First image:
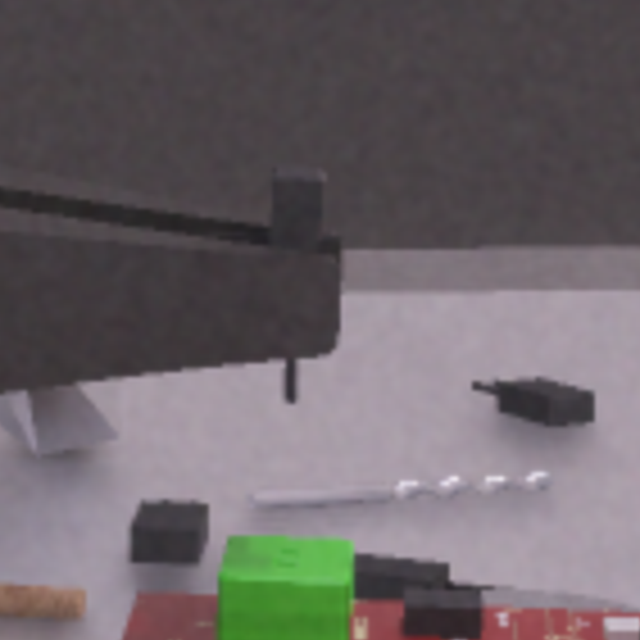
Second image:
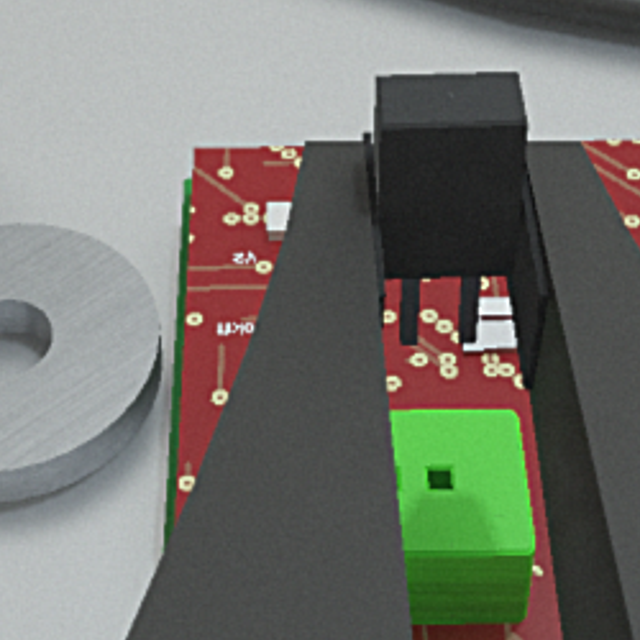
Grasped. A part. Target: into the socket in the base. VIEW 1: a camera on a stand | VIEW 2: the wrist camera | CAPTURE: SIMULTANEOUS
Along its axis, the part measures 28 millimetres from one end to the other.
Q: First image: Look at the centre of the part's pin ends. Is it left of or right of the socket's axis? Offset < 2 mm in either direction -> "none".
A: none
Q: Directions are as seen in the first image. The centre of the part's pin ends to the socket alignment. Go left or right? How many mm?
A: 0 mm
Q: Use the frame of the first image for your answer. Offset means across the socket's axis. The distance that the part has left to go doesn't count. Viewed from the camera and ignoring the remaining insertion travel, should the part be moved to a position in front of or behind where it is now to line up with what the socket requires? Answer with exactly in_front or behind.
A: behind
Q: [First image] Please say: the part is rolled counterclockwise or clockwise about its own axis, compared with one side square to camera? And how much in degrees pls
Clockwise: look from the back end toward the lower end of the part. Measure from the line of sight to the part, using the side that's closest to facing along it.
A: Can't tell exactly from this view: somewhere between 20° clockwise and 20° counterclockwise. I'd look again from closer, or from another side.
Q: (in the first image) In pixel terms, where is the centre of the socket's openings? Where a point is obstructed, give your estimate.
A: (287, 556)
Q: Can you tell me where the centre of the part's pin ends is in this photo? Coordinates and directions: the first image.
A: (290, 397)
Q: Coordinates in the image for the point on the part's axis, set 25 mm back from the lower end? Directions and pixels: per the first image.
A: (297, 198)
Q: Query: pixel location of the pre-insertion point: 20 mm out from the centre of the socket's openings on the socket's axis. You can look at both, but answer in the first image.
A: (293, 402)
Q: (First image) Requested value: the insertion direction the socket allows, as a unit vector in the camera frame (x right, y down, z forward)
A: [-0.05, 0.98, 0.21]
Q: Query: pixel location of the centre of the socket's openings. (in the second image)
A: (413, 478)
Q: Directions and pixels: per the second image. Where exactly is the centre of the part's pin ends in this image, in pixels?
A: (437, 337)
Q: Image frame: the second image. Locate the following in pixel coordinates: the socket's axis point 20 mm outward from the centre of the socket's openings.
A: (419, 342)
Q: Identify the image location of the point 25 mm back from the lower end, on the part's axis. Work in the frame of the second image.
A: (448, 128)
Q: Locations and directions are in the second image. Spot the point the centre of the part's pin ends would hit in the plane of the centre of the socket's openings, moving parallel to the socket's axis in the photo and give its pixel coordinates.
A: (430, 480)
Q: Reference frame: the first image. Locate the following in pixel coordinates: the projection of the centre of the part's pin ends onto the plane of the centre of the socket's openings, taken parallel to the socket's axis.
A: (284, 559)
